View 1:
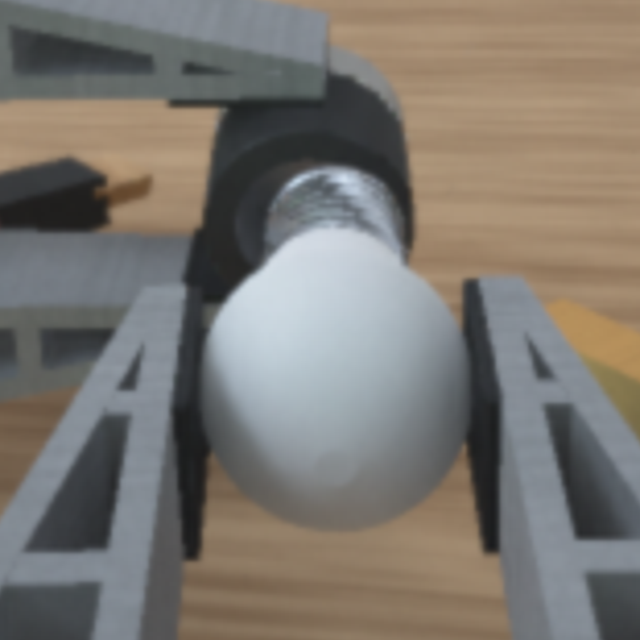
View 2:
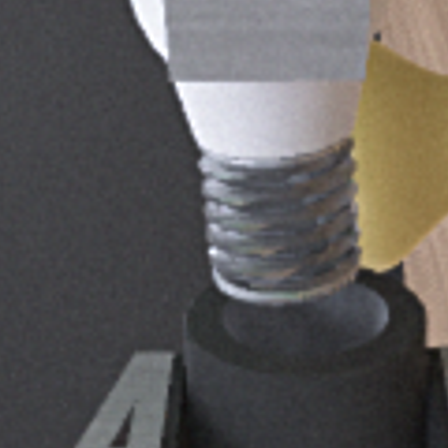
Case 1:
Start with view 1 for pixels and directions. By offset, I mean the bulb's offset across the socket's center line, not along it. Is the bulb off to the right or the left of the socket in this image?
The right

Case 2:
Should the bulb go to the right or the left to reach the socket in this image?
The left

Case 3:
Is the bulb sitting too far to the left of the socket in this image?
No

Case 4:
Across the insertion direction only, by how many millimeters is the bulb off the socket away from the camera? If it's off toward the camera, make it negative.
-1.9 mm

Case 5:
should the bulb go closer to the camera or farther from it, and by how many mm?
farther from the camera, 1.9 mm

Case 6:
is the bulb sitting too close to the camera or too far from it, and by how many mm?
too close to the camera, 1.9 mm

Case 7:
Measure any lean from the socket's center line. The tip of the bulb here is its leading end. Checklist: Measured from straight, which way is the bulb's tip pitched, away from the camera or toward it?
The tip is pitched 3° away from the camera.

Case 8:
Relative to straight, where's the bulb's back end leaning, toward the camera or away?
It's leaning toward the camera.
